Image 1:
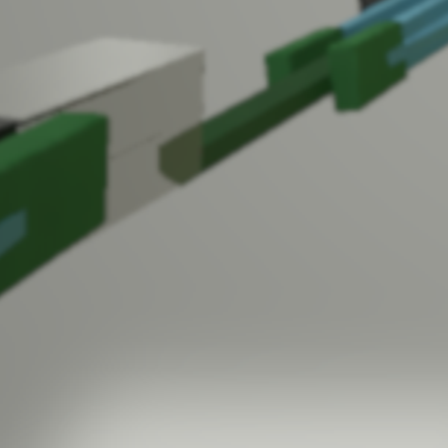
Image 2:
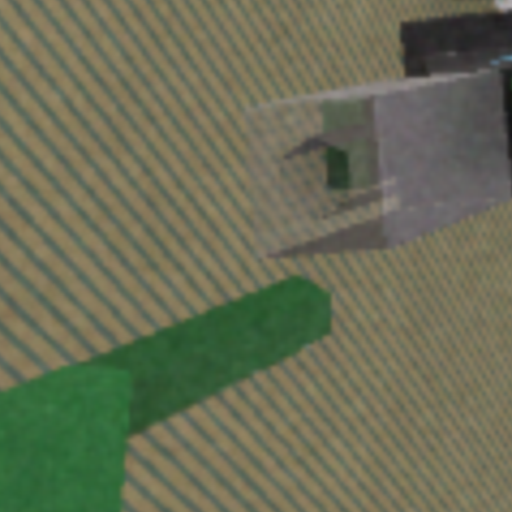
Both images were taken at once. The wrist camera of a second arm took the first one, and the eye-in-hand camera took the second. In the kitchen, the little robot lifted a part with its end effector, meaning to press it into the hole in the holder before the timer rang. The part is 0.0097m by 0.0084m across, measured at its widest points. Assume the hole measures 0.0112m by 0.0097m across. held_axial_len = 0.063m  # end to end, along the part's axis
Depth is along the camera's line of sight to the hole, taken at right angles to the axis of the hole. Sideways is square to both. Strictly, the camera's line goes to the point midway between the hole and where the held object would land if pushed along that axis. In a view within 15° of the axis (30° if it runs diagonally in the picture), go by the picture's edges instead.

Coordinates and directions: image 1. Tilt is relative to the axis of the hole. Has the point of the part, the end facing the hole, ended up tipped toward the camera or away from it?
Toward the camera
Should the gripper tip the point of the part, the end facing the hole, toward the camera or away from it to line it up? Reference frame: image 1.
Away from it
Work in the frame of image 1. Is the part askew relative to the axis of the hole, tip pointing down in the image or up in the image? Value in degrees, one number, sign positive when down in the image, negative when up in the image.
+1
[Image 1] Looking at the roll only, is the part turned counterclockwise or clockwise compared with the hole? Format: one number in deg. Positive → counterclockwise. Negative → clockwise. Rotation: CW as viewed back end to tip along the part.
-4
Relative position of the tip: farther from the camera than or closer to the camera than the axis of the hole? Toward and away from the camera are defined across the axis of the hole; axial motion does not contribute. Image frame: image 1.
Farther
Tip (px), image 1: [180, 160]
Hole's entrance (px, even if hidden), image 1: [153, 104]
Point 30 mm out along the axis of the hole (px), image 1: [275, 51]
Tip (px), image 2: [298, 313]
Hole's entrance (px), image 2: [315, 178]
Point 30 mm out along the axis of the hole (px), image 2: [127, 231]
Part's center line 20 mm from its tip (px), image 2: [175, 369]
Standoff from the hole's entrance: 12.0 mm
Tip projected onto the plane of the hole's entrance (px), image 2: [360, 285]
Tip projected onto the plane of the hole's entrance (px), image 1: [123, 190]
